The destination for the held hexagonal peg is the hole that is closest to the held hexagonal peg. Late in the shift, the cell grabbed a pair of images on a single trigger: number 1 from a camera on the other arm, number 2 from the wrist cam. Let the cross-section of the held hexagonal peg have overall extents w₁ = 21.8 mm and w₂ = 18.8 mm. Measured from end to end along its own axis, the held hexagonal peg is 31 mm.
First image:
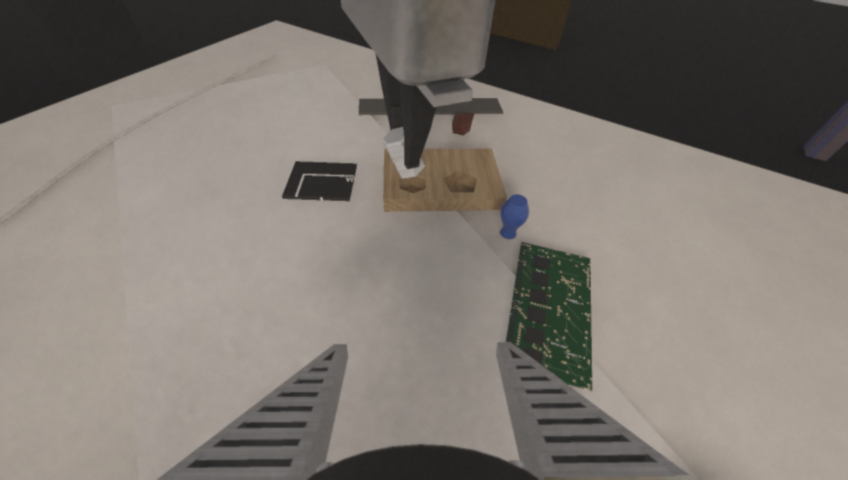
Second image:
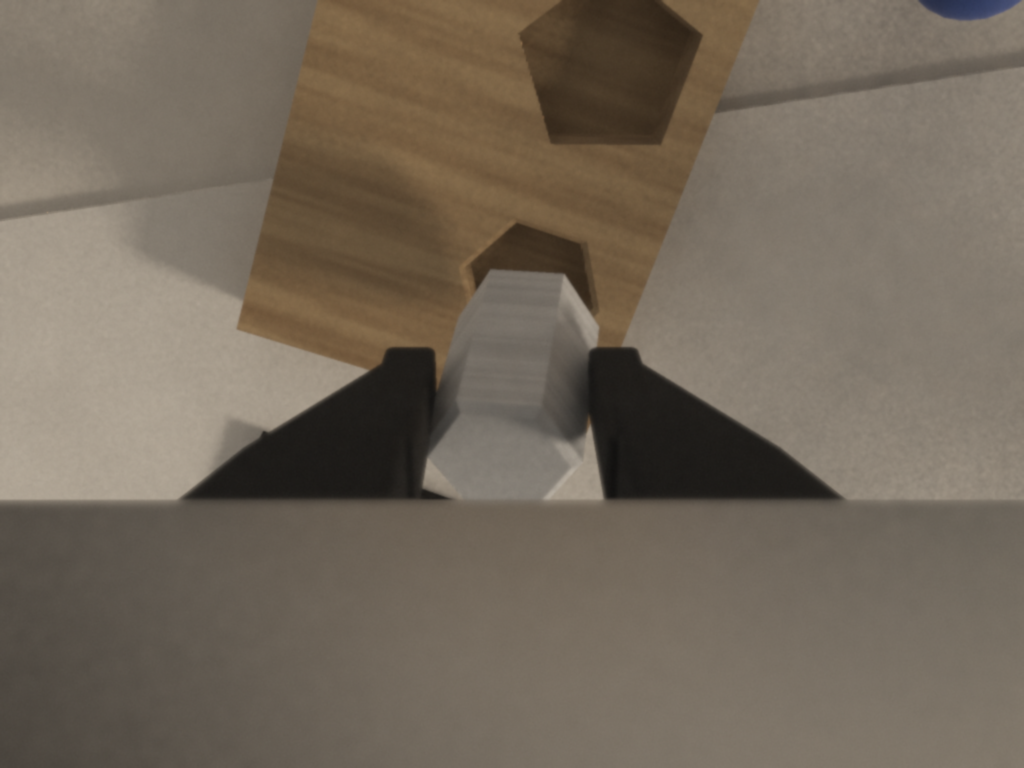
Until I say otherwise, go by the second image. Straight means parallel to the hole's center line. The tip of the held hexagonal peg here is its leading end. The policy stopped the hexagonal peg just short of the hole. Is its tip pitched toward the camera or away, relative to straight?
Its tip is pitched toward the camera.

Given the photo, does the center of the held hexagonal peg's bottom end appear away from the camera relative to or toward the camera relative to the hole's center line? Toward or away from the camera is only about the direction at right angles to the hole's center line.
away

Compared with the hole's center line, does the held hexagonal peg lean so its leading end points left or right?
right

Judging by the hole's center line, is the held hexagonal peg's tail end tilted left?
yes

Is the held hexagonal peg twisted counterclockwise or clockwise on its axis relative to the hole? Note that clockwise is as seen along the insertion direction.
counterclockwise
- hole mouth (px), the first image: [412, 182]
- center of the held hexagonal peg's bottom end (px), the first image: [411, 170]
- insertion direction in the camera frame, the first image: [-0.04, 0.66, 0.75]
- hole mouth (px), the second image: [529, 289]
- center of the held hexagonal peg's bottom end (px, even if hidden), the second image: [529, 317]
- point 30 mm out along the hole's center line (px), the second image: [533, 352]
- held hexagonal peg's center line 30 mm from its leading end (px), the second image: [500, 455]
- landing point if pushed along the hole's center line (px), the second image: [528, 294]
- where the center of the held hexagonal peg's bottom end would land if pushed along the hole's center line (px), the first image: [411, 182]

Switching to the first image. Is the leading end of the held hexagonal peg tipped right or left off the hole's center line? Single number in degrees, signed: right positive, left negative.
21
